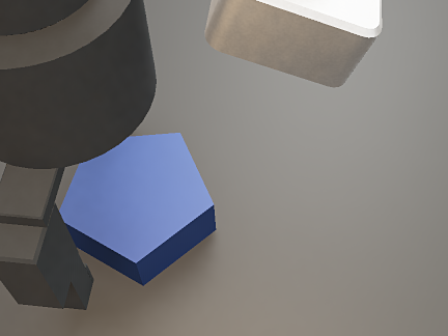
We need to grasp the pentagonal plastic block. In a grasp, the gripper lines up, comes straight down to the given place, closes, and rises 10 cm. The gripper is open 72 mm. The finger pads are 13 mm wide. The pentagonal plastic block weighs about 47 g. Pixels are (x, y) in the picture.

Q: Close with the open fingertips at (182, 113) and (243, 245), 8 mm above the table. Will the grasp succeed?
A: No.
